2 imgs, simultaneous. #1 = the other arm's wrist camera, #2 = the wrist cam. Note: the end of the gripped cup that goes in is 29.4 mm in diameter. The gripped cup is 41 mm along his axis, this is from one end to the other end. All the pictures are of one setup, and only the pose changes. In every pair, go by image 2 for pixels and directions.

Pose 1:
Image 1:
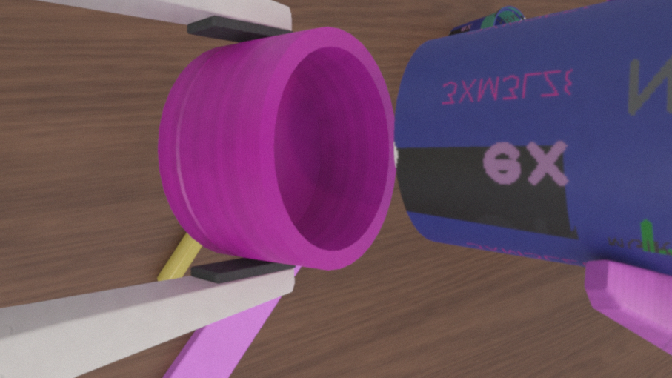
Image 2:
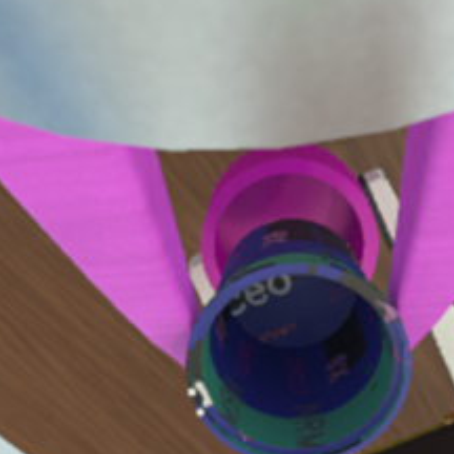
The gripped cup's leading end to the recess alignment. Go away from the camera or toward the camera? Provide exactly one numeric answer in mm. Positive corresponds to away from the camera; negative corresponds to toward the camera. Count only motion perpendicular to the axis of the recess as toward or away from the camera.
-2.3
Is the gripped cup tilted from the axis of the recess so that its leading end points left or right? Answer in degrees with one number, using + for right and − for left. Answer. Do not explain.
0
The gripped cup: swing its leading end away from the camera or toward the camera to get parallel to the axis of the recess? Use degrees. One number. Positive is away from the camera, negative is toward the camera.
0
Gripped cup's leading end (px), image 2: [291, 286]
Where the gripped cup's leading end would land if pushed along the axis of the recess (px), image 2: [289, 258]

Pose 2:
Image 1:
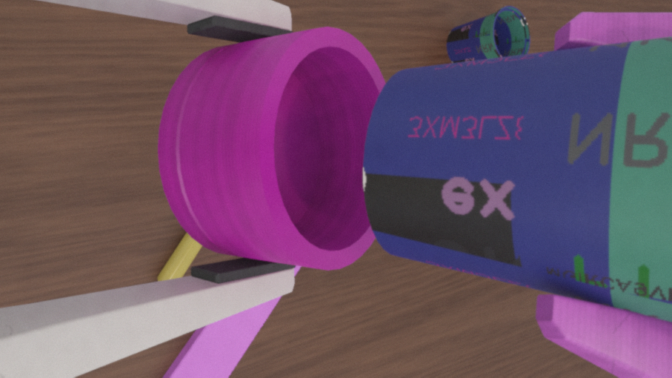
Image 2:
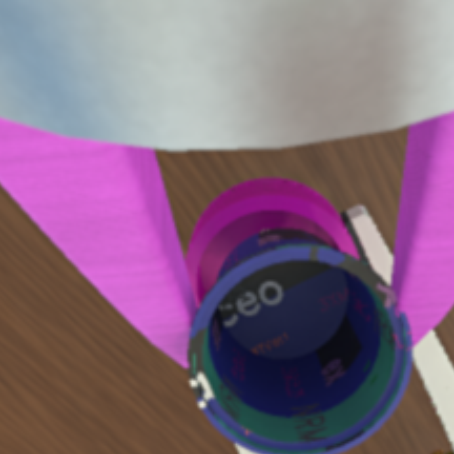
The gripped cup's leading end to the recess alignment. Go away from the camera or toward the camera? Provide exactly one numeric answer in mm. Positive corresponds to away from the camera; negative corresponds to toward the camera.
1.2
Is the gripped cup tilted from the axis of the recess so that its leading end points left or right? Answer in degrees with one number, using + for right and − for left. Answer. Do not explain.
-2
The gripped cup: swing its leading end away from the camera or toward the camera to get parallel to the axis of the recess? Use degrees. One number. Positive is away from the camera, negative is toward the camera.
-3
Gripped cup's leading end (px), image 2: [283, 296]
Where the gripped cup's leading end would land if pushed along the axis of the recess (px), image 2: [280, 279]

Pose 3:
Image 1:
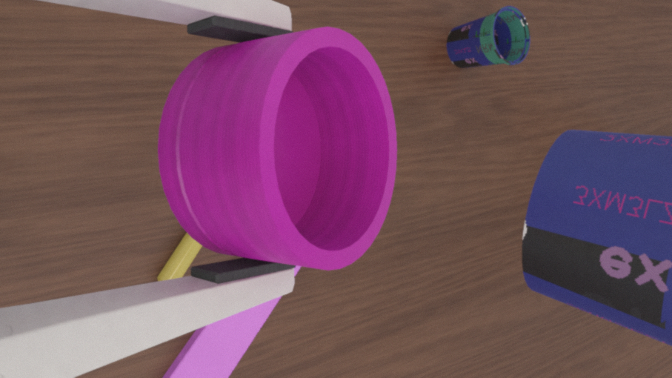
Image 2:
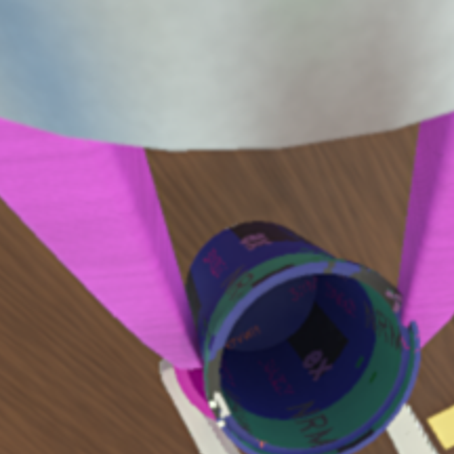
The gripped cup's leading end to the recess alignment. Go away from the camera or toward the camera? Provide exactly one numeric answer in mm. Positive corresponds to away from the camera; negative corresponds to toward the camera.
29.1
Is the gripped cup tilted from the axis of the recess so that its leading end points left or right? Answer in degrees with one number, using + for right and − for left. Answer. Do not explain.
-11
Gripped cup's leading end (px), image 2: [253, 289]
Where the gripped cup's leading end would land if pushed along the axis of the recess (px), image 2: [246, 249]

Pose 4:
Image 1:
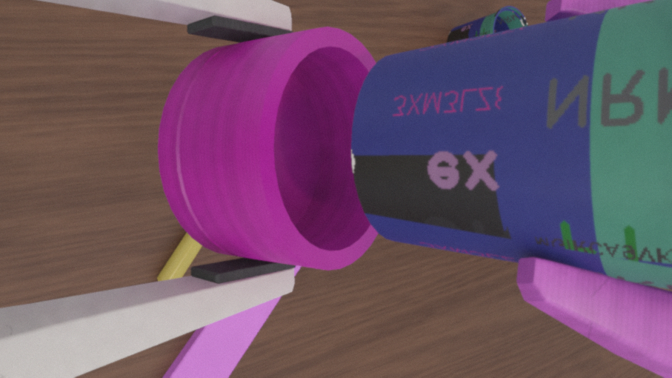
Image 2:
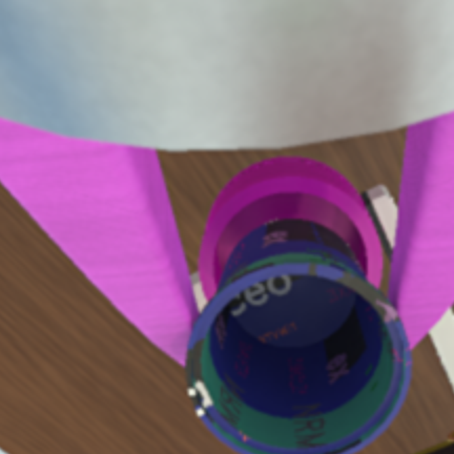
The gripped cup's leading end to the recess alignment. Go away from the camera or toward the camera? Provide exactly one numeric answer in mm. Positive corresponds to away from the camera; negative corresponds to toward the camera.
0.0
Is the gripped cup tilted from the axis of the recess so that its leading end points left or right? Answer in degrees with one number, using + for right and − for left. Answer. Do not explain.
0
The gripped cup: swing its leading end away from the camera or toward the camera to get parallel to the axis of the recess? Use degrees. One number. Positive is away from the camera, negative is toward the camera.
0
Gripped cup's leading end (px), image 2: [291, 286]
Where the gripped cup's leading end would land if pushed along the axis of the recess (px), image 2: [290, 268]

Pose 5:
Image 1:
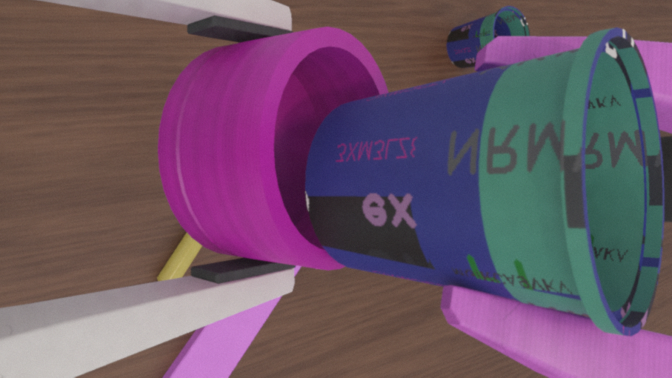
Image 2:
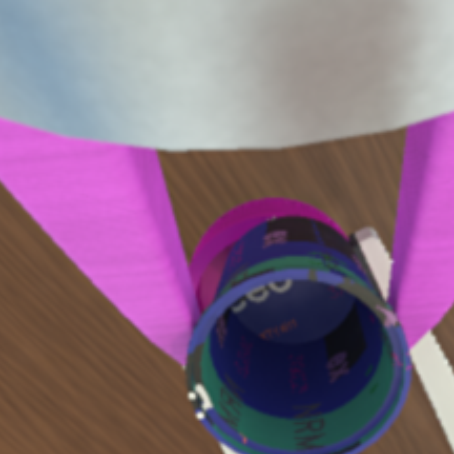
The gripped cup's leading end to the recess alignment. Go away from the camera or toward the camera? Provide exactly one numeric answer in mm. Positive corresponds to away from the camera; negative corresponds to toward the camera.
6.5
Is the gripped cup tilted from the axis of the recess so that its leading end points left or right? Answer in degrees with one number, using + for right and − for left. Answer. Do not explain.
0
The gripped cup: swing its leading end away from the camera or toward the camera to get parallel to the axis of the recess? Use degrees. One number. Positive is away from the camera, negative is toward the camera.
6
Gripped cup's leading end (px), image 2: [292, 283]
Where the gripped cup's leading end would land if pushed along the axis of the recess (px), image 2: [291, 281]
